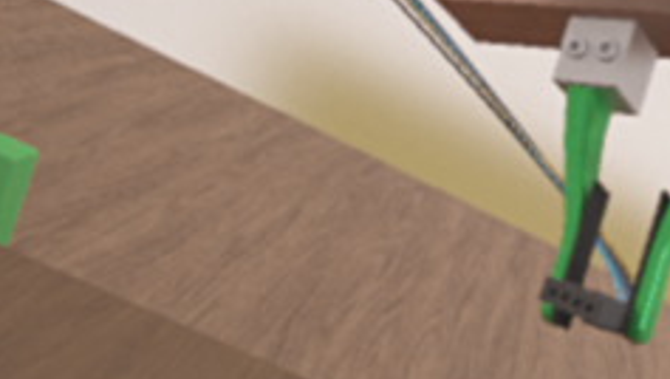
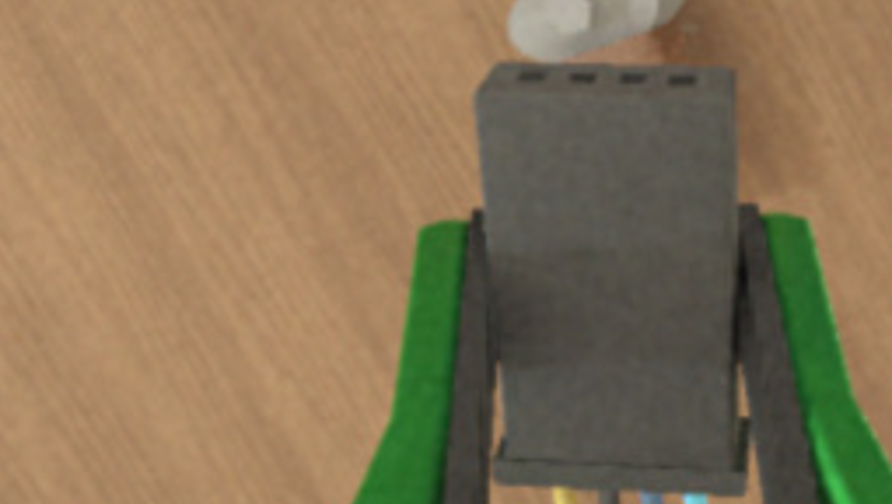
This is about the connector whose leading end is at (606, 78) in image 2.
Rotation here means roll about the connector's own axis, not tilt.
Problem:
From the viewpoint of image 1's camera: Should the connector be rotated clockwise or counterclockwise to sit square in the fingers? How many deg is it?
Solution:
counterclockwise, 11.5 degrees
